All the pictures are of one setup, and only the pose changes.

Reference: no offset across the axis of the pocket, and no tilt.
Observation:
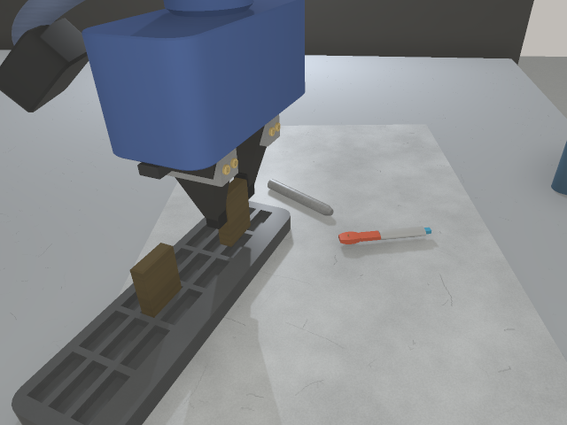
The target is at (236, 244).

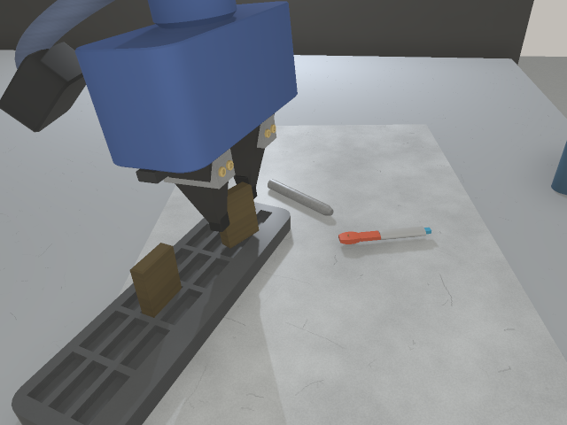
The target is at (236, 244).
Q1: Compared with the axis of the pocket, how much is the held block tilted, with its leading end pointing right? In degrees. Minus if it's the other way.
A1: 5
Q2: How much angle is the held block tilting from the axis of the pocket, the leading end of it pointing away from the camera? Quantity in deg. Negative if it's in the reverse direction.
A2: -2
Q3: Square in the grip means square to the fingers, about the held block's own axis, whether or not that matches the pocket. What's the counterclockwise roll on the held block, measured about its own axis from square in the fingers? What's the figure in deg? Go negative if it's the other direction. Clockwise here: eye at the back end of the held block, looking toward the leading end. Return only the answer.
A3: -20
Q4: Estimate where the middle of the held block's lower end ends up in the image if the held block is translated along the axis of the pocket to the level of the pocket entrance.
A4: (241, 240)
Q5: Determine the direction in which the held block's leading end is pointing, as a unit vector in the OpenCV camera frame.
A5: [0.12, 0.85, 0.51]

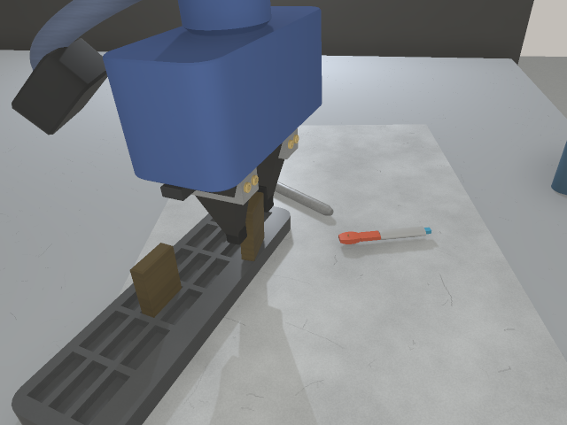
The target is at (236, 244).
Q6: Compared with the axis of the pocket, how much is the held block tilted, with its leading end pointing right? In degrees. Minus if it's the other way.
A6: -2
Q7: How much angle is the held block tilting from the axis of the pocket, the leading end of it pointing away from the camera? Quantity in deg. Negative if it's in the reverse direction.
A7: 0
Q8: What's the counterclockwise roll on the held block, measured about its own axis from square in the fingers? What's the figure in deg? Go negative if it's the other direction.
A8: 13
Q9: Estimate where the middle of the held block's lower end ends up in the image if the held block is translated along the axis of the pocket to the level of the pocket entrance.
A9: (253, 250)
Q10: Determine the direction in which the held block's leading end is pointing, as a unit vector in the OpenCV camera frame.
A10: [-0.01, 0.84, 0.54]

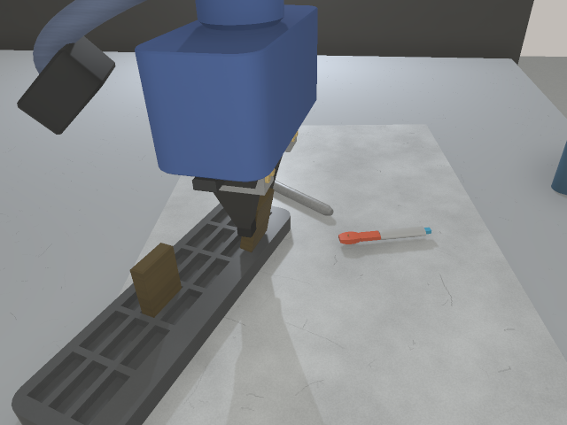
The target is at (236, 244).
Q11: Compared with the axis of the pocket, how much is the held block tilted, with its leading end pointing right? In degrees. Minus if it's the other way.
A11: -10
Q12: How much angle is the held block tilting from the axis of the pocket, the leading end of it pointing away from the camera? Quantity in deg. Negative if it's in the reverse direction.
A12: 7
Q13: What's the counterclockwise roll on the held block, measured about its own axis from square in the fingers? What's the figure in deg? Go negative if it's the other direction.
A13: -6
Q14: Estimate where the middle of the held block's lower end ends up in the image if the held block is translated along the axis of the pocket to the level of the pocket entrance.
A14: (253, 241)
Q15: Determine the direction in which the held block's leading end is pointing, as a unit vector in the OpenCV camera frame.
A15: [-0.16, 0.77, 0.62]

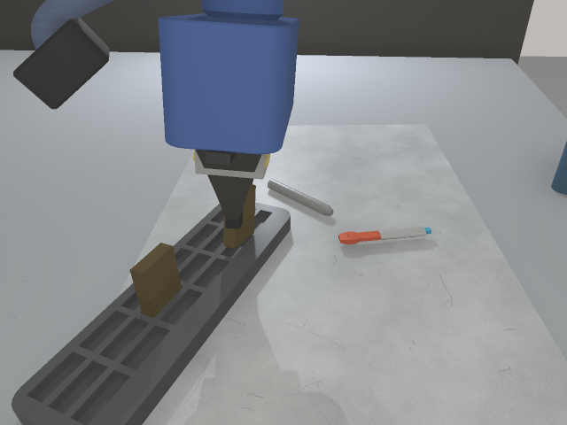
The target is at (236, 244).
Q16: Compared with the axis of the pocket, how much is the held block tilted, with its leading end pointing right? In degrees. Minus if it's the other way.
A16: -6
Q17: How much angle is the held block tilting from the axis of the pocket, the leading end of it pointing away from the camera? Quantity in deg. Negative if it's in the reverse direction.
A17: -6
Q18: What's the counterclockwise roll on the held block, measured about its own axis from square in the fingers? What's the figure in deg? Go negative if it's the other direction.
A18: -21
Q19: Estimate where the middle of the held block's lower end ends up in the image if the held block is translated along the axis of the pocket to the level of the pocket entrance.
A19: (239, 242)
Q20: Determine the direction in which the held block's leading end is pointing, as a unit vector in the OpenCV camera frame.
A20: [-0.06, 0.90, 0.43]

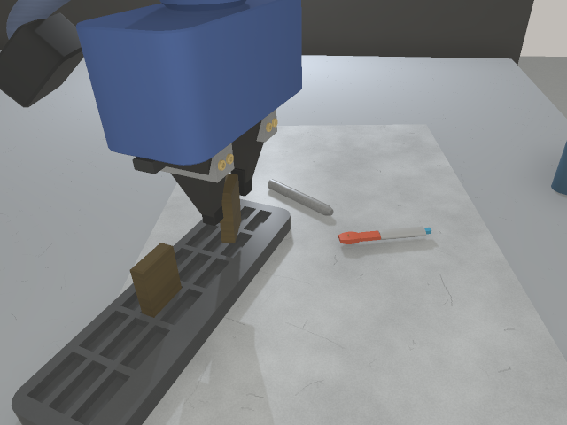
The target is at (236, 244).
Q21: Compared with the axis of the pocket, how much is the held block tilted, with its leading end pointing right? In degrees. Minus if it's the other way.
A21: -1
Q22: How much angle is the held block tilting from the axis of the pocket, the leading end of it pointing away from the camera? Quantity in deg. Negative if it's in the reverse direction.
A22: 0
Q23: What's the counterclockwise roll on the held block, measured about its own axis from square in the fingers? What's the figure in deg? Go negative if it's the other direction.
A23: 20
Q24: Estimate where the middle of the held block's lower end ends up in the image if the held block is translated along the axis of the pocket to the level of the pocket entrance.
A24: (233, 244)
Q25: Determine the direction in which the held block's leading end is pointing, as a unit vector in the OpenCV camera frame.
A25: [0.00, 0.84, 0.54]

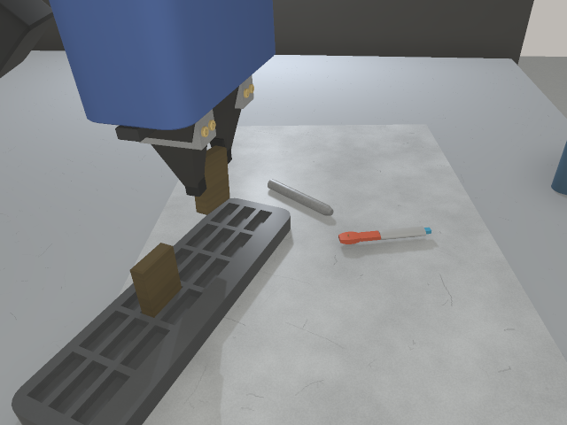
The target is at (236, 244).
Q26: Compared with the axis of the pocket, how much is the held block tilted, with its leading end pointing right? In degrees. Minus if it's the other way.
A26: -2
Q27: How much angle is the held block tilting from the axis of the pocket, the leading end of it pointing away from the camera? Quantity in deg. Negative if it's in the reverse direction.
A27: -3
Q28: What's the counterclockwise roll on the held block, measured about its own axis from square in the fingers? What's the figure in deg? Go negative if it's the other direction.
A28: -9
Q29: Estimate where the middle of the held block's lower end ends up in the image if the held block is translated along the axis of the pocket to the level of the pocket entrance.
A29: (218, 239)
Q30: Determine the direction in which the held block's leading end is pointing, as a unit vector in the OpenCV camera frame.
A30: [0.01, 0.87, 0.49]
